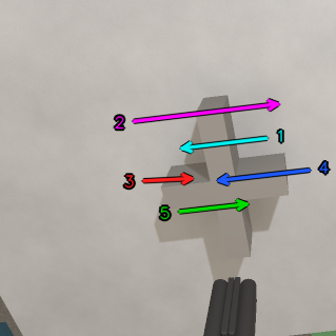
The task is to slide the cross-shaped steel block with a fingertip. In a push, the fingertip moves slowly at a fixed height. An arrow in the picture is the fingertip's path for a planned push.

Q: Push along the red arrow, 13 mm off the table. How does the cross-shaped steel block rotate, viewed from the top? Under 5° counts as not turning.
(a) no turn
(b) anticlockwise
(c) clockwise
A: a
